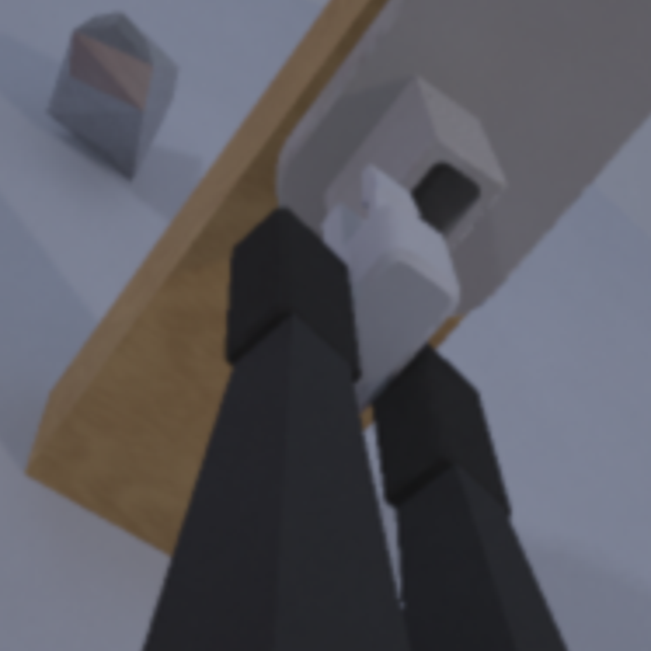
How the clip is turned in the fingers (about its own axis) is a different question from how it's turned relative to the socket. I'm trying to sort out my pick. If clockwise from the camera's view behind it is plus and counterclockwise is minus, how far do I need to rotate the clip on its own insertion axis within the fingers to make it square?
9°
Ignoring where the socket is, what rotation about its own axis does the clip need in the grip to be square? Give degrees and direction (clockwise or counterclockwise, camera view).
9° clockwise
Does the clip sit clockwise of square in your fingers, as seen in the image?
No
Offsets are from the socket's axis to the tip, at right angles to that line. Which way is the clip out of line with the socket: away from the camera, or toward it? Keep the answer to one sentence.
It is out of line toward the camera.
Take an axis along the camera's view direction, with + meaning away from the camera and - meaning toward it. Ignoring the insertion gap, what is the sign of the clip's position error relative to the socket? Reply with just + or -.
-
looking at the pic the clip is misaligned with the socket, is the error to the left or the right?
to the left
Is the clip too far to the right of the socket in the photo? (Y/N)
N
